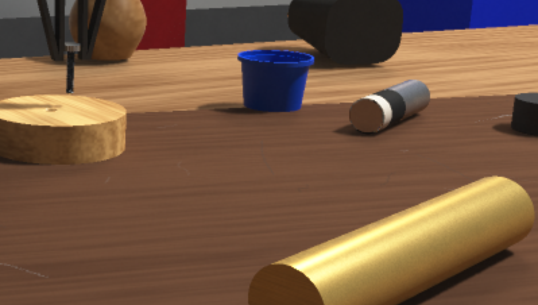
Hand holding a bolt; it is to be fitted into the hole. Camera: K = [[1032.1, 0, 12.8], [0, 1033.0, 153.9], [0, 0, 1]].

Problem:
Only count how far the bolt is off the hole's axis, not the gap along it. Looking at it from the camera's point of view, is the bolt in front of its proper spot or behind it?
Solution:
behind
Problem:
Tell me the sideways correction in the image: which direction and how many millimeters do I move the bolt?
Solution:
Left, 7.0 mm
